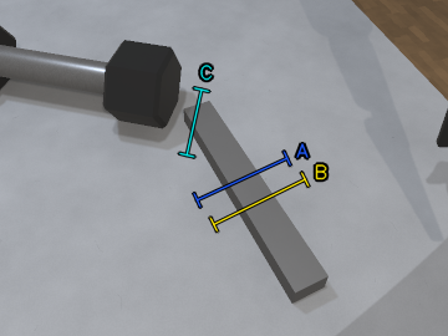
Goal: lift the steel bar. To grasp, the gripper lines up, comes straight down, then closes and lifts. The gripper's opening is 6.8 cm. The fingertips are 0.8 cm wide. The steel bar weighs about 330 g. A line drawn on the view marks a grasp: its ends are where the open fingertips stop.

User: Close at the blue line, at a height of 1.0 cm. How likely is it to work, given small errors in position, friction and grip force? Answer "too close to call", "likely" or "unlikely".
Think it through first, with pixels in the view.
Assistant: Open fingertips: [197, 200] and [287, 158]
Way in: clear.
The fingers overlap it by 0.3 cm from their tips.
Width at the pads: 2.0 cm
Once gripped, the pads press on it head-on.
Weight: about 330 g
Center of mass: [244, 185], 0.2 cm horizontally from the middle of where it's gripped
The pads can hold that.
Answer: likely
